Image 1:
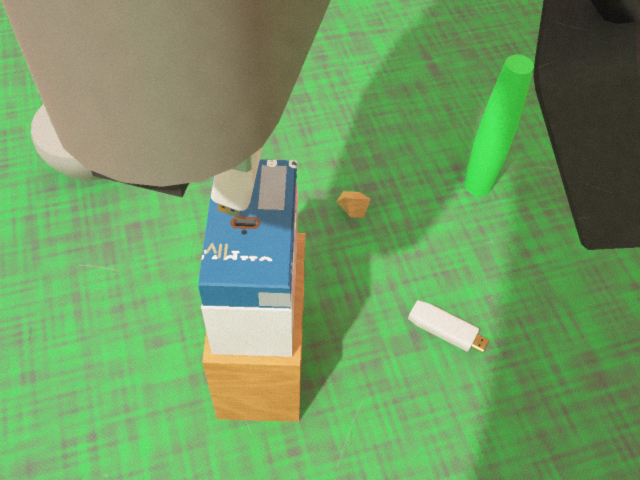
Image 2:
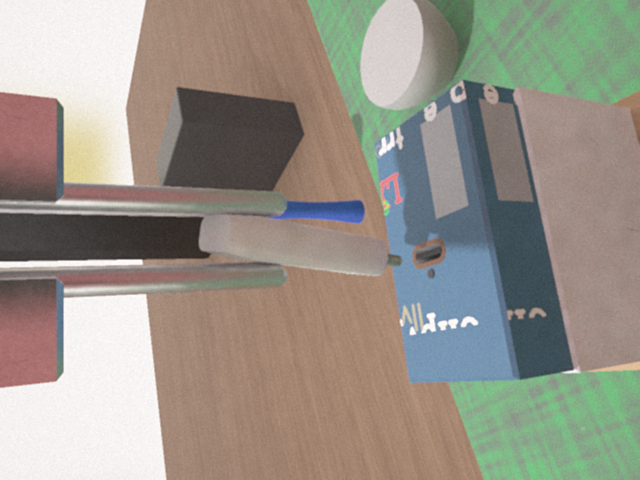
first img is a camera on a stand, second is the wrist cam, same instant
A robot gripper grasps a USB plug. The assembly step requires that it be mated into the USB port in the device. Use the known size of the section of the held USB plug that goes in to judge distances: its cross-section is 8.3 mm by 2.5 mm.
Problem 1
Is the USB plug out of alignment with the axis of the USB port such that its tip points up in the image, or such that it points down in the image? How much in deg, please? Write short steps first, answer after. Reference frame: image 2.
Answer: Tip at (389, 260)
30 mm back along its center line: (277, 243)
If it were straight, that would be at (264, 263)
The difference has a component of 19.8 px up in the image
At about 5.19 px/mm, that's 19.8 / 5.19 = 3.8 mm
Its rear end leans asin(3.8 / 30) = 7° that way, so its tip points down in the image
Answer: Down, 7°
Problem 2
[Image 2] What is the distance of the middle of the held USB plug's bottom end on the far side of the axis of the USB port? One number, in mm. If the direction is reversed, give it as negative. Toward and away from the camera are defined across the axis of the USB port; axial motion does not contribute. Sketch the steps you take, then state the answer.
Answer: Image 2: tip at (389, 260), USB port at (428, 253)
Image 1: tip at (228, 212), USB port at (245, 222)
Let g be the gap along the axis, d the offset away from image 2's camera, and s the offset downward in image 2
s ≈ 1.3 mm
In image 2 it looks 8.7 mm out along the axis: 0.77 g + 0.64 d = 8.7
In image 1 it looks -5.9 mm across the axis (right is positive): -0.93 d - 0.36 s = -5.9
Solving: g = 6.4 mm, d = 5.8 mm
Answer: +5.8
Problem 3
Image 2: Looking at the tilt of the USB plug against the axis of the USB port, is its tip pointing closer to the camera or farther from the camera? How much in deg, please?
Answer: Farther, 10°
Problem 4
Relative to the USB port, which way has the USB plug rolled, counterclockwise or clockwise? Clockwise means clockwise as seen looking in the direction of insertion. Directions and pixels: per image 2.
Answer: Clockwise
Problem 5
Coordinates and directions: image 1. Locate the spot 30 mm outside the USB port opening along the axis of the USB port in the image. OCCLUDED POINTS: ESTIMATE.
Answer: (240, 171)
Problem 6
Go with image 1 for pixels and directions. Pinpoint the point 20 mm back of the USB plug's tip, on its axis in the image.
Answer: (235, 174)
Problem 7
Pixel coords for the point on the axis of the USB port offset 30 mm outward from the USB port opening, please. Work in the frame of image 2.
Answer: (306, 255)
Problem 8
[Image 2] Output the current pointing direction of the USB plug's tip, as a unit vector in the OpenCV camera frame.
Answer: [0.78, 0.13, 0.61]
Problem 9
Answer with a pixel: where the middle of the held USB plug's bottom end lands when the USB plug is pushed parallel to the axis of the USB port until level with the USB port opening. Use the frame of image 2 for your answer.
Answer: (412, 260)
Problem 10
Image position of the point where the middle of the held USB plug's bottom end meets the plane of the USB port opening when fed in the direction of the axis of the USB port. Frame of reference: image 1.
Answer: (229, 222)
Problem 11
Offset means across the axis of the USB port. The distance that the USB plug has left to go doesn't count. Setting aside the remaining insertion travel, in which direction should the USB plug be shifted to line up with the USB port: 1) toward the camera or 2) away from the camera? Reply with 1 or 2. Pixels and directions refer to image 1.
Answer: 1
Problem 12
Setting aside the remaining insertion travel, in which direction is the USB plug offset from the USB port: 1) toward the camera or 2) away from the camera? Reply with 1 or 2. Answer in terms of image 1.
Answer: 2
